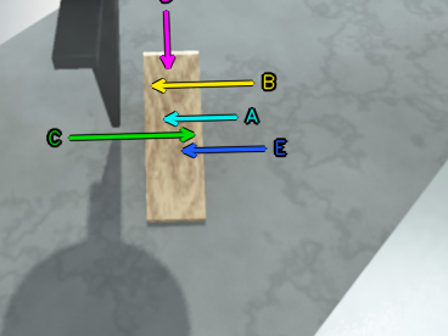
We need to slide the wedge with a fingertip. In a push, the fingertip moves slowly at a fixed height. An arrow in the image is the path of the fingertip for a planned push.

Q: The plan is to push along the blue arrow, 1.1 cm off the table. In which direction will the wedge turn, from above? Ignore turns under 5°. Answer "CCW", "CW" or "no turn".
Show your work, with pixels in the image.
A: The push goes from (264, 148) to (184, 150).
In the image, it goes mostly left.
The center of mass is at (172, 123).
The push's line passes below the center of mass.
Pushing left, below the center of mass, turns it clockwise.
Answer: CW
